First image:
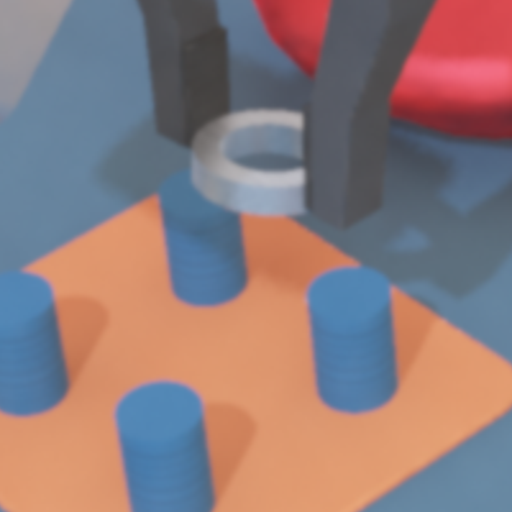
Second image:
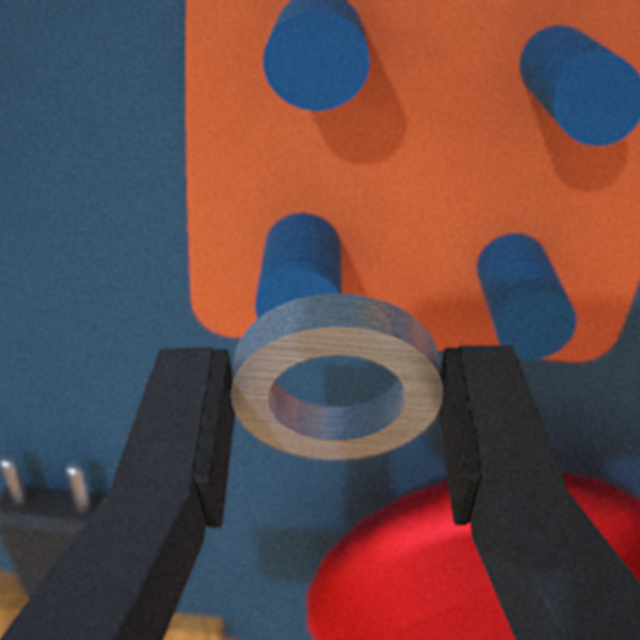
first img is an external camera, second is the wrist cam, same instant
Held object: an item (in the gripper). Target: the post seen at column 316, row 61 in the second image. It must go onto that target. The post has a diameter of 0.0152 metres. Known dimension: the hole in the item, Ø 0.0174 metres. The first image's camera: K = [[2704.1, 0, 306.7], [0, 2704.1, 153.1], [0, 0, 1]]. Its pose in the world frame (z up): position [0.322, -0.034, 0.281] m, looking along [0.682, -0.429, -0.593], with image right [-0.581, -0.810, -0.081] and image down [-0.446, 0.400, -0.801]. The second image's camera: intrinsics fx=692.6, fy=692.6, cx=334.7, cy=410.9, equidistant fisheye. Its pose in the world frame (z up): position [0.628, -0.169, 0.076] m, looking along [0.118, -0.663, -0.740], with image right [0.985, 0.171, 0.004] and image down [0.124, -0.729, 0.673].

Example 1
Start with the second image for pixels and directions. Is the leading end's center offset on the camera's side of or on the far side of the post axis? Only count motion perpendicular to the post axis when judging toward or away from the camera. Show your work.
The second image: leading end at (336, 366), post at (316, 61)
The first image: leading end at (270, 177), post at (158, 410)
Let g be the gap along the axis, d the offset away from the second image's camera, and s the offset to the right in the second image
s ≈ 3.5 mm
In the second image it looks 38.3 mm out along the axis: 0.23 g + 0.97 d - 0.07 s = 38.3
In the first image it looks 36.0 mm out along the axis: 0.75 g + 0.39 d + 0.54 s = 36.0
Solving: g = 28.3 mm, d = 33.0 mm
=> Far side
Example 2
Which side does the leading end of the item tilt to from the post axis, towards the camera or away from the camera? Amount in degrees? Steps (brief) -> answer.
If it were straight, the item would be seen about 39° from end-on
It's seen about 49° from end-on
Its tail end leans 49 - 39 = 10° away from the camera, so its leading end points towards the camera
=> Towards, 10 degrees
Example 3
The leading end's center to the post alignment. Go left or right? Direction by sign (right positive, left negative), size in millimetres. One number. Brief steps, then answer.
Leading end at (336, 366), post at (316, 61)
Gap along the axis ≈ 28.5 mm
Pushed straight on, it lands at (335, 258)
Its miss has a component of 23.2 px right
Scale that way ≈ 6.59 px/mm
Offset = 23.2 / 6.59 = 3.5 mm
=> -3.5
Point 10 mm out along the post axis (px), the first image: (151, 365)
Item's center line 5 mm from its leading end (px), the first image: (271, 151)
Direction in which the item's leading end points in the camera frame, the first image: [-0.04, 0.88, 0.48]
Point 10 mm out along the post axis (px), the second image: (314, 79)
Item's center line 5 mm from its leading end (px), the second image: (336, 396)
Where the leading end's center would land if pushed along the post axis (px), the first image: (284, 306)
